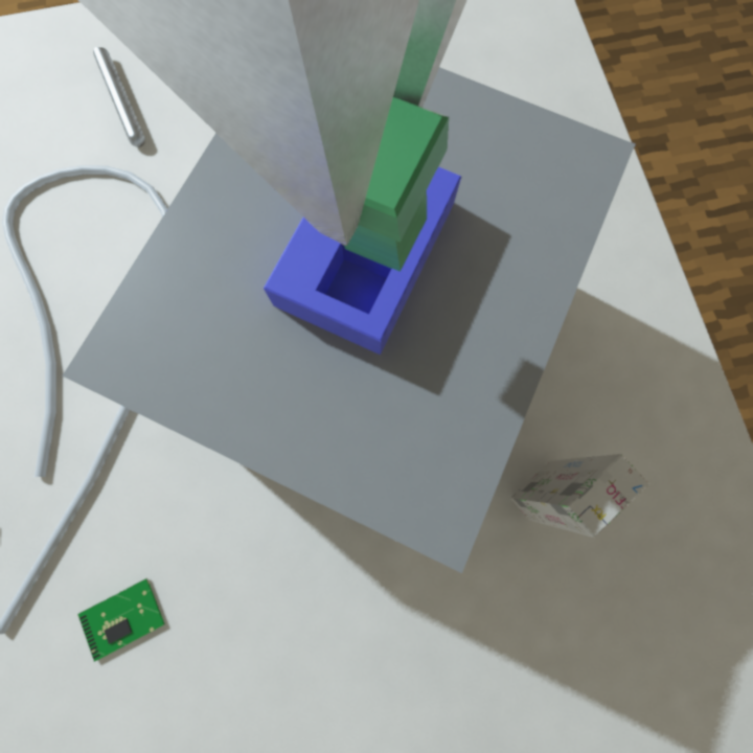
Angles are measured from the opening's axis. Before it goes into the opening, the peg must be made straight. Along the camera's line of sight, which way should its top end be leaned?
Away from the camera
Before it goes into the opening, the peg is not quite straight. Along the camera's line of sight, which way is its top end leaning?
Toward the camera
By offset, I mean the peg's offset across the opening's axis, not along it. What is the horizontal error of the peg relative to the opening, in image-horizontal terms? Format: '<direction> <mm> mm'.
right 9.4 mm
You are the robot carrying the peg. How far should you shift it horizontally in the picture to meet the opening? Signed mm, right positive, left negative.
-9.4 mm
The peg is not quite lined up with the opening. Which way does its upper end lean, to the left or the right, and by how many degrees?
To the left, 7°
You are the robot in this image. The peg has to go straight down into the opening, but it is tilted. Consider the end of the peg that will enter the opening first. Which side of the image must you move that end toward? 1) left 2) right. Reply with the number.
1
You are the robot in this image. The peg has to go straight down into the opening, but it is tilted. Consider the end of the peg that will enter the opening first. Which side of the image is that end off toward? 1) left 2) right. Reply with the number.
2
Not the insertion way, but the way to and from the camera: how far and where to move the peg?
1.8 mm closer to the camera
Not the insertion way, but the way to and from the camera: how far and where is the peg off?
1.8 mm too far from the camera
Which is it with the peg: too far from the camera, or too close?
Too far from the camera, 1.8 mm.
